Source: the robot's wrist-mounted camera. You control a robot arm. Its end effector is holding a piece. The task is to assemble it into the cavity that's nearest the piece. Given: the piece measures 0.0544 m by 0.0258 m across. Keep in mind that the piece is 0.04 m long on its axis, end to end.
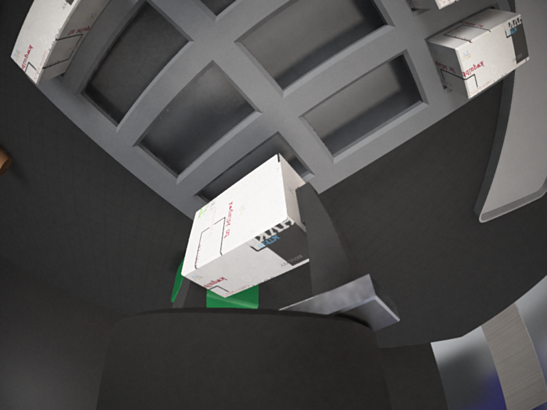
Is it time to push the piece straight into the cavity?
Yes. It's lined up and straight, so guide it straight in.
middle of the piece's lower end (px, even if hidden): [250, 200]
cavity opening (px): [251, 186]
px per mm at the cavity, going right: 1.9
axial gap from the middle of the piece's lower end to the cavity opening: 11.3 mm
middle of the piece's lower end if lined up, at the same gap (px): [250, 199]
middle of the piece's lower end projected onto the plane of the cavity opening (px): [251, 186]
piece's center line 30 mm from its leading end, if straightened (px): [249, 247]
